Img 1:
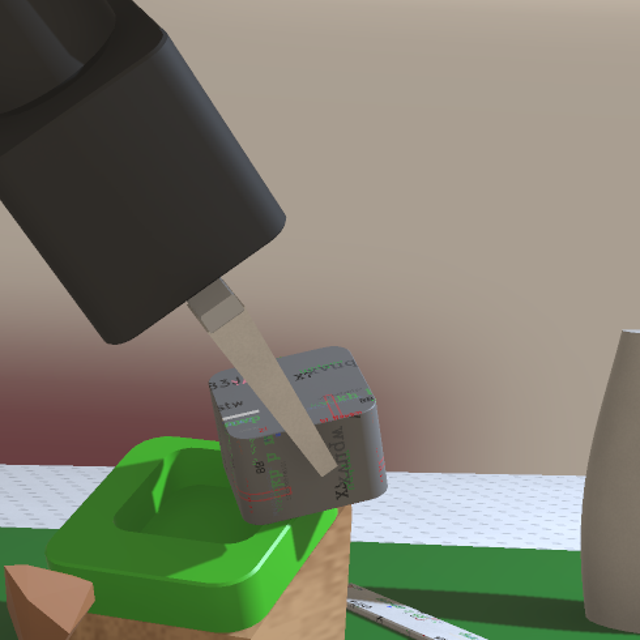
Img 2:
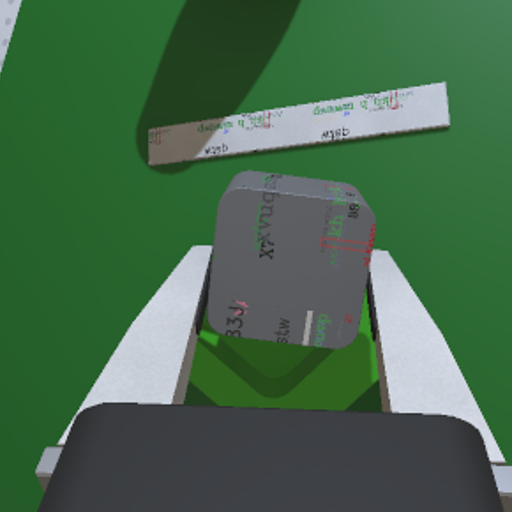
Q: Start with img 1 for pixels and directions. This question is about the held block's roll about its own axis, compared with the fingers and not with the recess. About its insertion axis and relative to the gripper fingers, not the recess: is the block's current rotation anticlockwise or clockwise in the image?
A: clockwise
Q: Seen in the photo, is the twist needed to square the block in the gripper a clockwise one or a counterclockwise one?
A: It's a counterclockwise twist.
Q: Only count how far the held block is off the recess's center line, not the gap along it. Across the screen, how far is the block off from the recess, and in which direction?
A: 29.0 mm to the right
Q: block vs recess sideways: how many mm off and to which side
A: 29.0 mm, right
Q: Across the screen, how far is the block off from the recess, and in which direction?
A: 29.0 mm to the right
